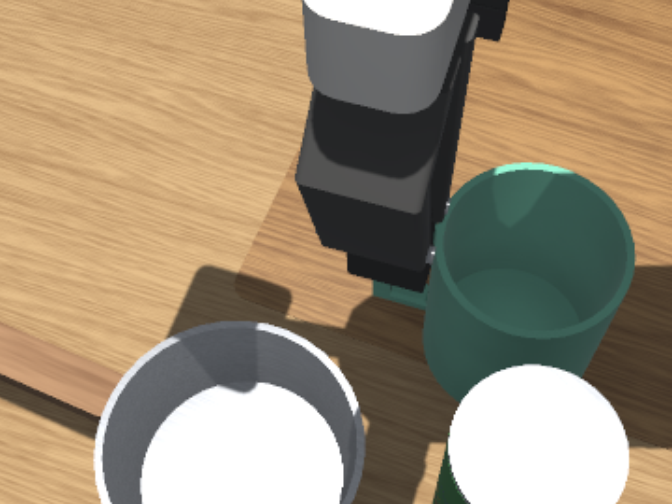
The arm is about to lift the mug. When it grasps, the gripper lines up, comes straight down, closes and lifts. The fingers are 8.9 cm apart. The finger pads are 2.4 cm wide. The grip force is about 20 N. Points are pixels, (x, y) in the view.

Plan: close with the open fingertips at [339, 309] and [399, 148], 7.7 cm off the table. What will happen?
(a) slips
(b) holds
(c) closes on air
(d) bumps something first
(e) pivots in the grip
b
